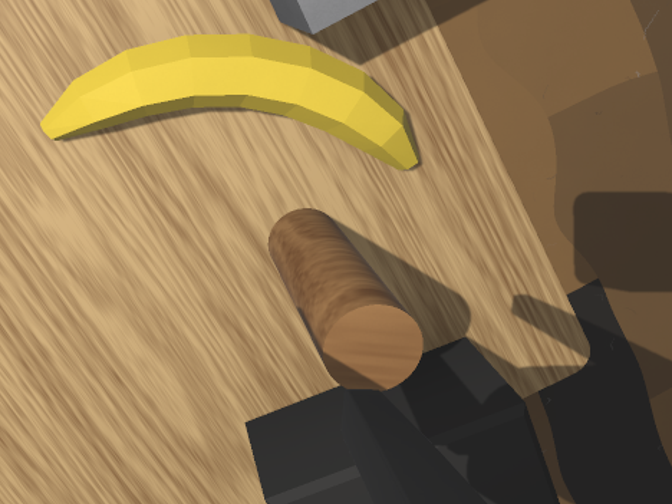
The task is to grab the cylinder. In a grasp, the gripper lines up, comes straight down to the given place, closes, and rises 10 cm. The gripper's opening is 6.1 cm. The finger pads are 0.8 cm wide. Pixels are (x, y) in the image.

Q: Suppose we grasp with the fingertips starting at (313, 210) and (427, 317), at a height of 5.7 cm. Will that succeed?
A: No.
